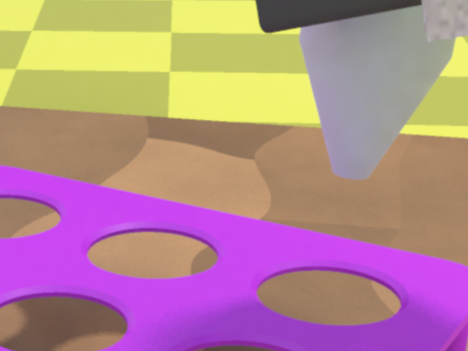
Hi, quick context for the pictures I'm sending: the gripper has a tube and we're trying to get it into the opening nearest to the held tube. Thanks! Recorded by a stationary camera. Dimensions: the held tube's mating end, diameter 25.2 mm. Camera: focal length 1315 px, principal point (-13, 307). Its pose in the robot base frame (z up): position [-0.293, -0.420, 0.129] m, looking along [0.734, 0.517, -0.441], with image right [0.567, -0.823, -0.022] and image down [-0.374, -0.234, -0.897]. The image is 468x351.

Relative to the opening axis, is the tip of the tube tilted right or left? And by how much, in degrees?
4.2° left

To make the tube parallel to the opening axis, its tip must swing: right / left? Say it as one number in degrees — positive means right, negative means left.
4.2

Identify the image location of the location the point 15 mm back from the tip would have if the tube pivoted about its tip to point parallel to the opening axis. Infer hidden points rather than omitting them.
(359, 90)

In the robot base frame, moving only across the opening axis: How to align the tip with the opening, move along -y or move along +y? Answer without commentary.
+y

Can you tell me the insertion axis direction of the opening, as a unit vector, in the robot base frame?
[0.00, 0.00, -1.00]

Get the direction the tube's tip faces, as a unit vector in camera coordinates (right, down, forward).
[-0.06, 0.90, 0.43]

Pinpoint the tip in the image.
(350, 173)

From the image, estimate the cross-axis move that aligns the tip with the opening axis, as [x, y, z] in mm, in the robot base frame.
[0.8, 2.1, 0.0]

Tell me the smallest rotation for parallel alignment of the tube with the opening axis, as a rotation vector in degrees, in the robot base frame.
[-3, -3, 0]

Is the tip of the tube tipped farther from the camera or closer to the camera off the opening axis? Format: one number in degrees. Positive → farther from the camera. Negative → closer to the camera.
-1.9

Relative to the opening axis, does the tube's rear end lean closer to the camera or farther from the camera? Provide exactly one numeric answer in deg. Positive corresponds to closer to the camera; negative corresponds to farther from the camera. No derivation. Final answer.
-1.9

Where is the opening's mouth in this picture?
(328, 290)

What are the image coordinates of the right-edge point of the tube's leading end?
(369, 176)

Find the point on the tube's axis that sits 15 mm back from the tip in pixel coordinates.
(366, 90)

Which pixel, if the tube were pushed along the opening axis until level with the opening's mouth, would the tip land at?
(338, 294)

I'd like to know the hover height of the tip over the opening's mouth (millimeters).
23.7

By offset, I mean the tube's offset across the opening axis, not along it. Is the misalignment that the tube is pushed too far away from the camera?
No
